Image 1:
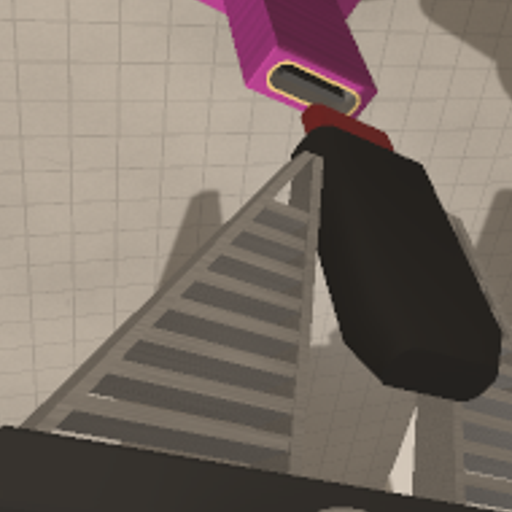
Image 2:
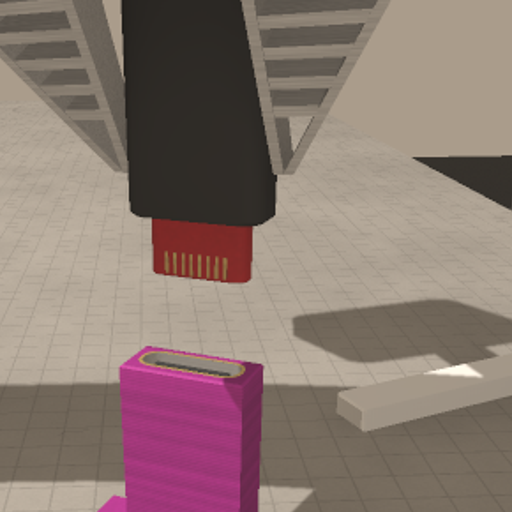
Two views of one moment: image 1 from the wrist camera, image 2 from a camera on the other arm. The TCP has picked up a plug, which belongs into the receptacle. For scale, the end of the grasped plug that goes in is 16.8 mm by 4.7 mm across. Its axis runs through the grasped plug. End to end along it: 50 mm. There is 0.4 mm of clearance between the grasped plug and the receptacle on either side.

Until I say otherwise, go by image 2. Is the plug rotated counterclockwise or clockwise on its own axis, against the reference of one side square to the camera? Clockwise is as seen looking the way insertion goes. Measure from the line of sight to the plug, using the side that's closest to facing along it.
Clockwise
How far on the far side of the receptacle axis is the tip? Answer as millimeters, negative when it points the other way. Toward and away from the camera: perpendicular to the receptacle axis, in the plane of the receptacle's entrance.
3
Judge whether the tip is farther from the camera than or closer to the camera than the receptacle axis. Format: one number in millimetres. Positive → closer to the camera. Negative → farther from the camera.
-3
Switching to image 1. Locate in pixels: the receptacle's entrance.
(314, 90)
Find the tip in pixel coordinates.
(345, 127)
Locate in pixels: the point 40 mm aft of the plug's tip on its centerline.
(417, 313)
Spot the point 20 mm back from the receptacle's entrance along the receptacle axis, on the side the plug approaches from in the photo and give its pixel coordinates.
(339, 161)
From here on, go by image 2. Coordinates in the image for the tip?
(201, 275)
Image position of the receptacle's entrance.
(191, 364)
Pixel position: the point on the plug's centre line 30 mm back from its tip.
(201, 73)
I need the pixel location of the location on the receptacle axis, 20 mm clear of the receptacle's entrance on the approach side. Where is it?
(190, 245)
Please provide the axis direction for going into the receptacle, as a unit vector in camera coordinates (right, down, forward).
[0.01, 0.89, 0.46]
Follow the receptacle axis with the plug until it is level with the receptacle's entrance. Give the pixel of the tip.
(201, 358)
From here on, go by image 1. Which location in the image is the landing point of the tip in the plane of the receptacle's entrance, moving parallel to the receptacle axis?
(326, 78)
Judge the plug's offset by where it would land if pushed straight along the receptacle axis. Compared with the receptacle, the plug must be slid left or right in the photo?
Left
